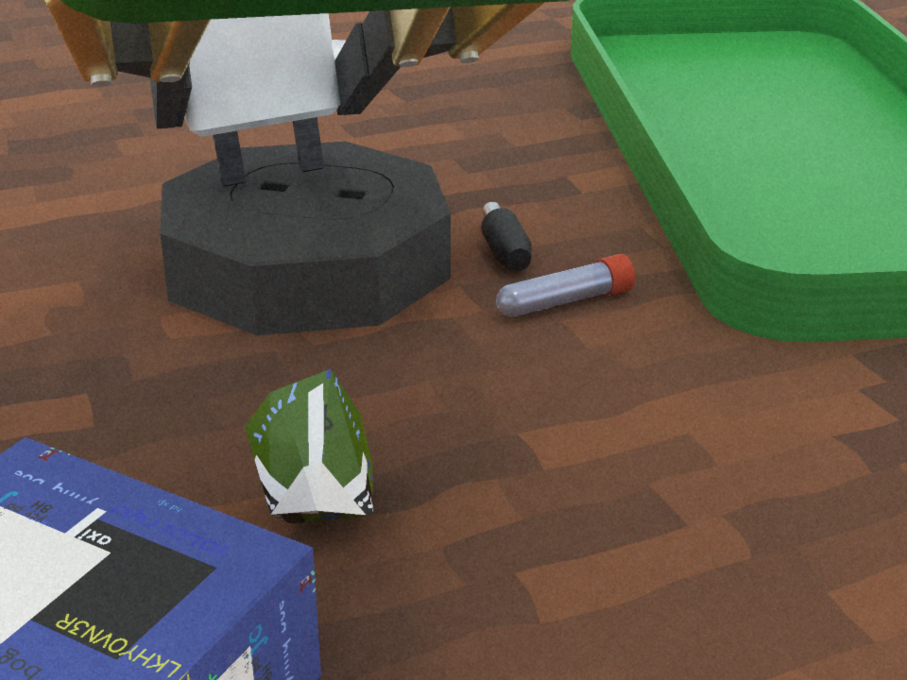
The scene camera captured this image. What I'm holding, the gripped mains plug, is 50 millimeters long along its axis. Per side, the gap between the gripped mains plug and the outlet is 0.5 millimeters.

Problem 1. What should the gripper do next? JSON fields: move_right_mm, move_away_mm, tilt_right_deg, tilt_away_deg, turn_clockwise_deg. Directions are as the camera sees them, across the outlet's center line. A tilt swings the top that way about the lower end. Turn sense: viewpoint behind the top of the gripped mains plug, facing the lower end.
{"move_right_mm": 10.5, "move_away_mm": -5.3, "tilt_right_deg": 5, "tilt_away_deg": -7, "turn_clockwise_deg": 30}

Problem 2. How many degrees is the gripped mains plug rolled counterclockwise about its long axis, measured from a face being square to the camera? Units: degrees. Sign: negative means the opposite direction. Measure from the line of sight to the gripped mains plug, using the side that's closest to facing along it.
+7
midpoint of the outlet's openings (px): (312, 190)
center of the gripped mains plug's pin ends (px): (273, 176)
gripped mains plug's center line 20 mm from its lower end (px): (261, 105)
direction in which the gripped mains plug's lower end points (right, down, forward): [0.10, 0.90, 0.42]
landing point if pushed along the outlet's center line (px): (273, 184)
